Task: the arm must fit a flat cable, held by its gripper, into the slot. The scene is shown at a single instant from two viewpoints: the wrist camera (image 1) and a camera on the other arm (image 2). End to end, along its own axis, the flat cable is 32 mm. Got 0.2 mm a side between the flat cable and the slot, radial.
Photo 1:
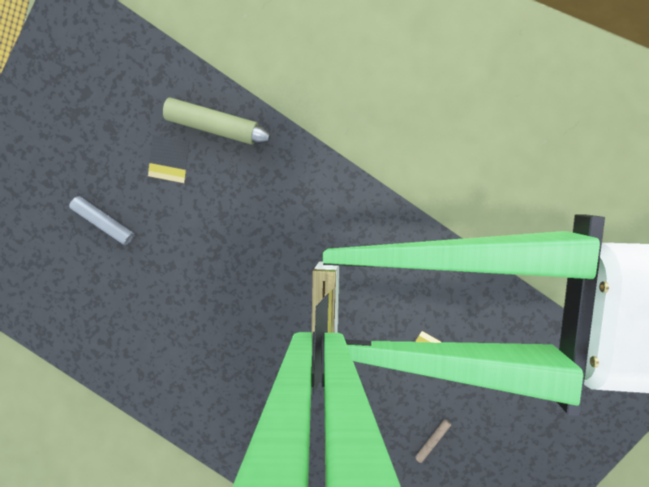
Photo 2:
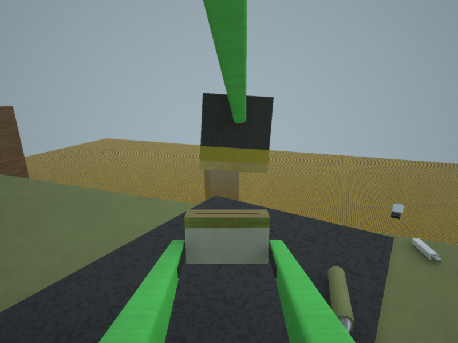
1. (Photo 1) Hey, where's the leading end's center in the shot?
[331, 324]
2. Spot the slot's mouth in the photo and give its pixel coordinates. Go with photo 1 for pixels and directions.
[323, 313]
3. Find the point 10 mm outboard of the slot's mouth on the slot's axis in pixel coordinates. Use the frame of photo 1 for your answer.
[320, 320]
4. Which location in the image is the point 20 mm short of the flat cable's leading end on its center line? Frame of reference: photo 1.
[321, 339]
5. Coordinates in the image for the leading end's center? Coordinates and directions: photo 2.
[233, 171]
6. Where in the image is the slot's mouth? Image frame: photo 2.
[227, 213]
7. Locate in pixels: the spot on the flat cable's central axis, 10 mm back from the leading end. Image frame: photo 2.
[234, 148]
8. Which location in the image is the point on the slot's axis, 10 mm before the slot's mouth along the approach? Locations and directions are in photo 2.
[227, 193]
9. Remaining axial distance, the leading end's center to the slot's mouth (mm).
22.0 mm
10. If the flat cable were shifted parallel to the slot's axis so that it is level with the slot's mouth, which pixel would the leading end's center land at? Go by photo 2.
[233, 218]
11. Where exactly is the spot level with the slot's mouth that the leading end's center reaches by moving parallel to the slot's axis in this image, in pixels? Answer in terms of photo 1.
[336, 308]
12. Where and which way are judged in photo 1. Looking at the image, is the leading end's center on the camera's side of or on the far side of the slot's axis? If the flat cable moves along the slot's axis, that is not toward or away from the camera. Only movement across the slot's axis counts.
Camera's side
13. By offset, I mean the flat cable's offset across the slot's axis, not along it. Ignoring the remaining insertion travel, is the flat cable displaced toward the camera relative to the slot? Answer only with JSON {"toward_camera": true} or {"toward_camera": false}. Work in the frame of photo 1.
{"toward_camera": true}
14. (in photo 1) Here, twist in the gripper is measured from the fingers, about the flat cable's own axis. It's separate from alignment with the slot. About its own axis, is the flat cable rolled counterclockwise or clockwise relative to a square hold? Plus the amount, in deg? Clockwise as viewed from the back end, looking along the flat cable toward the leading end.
1.1° clockwise
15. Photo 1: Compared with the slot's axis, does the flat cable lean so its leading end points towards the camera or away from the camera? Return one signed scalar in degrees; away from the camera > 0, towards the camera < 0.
1.9
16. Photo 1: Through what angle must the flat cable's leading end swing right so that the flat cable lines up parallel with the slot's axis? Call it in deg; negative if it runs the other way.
-5.4
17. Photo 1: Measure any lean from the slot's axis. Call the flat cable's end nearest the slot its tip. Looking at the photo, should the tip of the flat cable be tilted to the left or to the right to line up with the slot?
To the left.
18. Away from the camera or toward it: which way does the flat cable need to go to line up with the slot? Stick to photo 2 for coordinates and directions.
away
